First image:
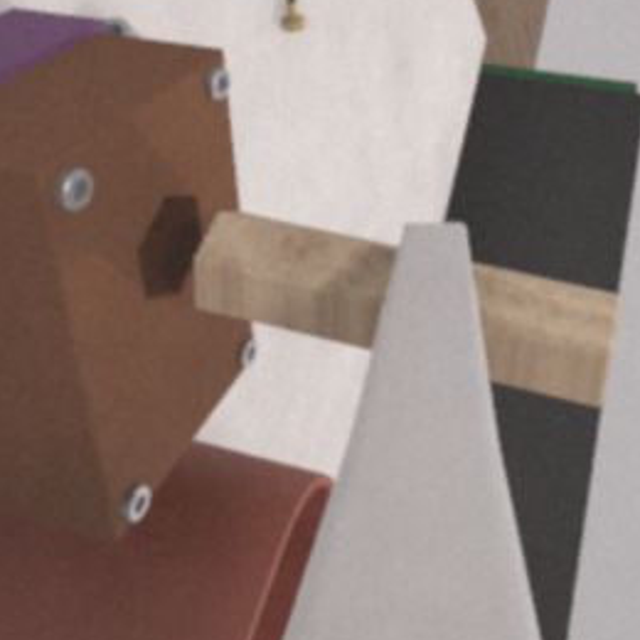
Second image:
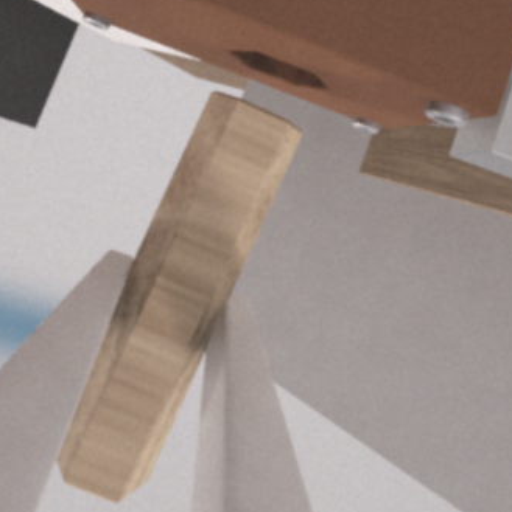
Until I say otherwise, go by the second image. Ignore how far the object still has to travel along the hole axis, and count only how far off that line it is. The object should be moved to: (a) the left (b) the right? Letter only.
b
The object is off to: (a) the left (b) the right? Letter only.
a
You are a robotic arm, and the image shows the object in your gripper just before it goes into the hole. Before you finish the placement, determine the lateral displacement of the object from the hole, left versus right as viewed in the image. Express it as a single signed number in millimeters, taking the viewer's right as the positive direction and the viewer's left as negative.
-1.0 mm
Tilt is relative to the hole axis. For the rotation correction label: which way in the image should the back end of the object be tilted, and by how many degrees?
Right, 4°
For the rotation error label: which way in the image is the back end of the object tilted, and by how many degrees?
Left, 4°
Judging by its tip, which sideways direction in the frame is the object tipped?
Right
